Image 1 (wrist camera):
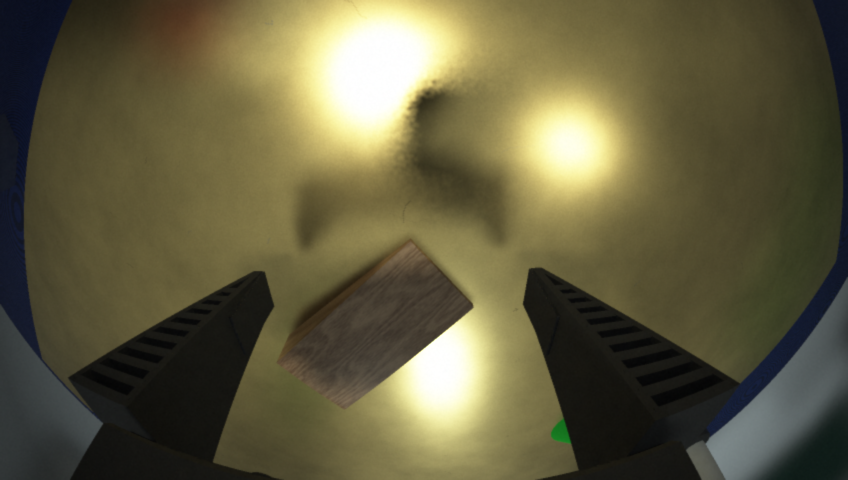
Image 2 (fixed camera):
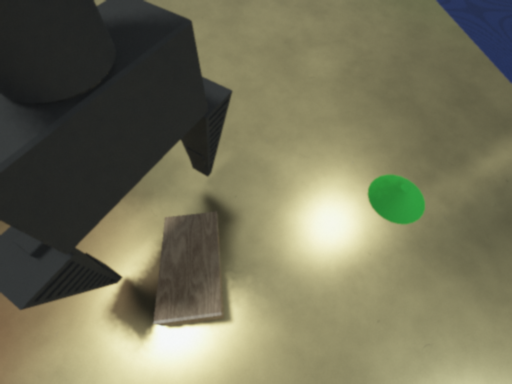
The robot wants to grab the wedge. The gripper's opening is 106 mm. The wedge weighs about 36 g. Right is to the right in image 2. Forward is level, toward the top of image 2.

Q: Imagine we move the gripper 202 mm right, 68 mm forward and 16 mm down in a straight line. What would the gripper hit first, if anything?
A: Nothing
